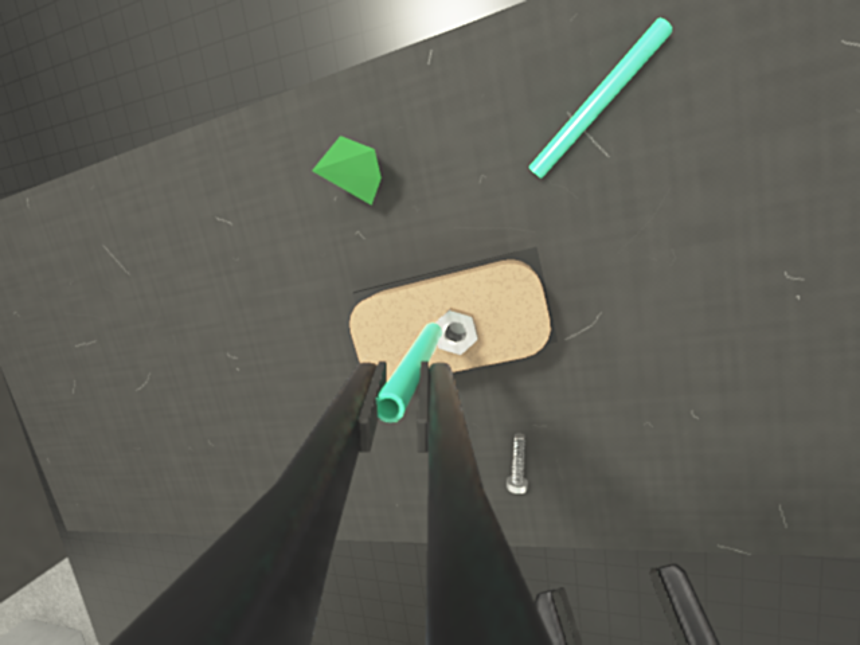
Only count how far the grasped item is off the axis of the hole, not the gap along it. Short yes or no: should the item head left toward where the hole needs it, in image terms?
No

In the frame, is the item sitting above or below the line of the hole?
Above

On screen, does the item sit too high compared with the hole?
Yes

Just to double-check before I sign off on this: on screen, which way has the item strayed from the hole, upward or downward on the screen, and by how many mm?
Upward, 4.8 mm
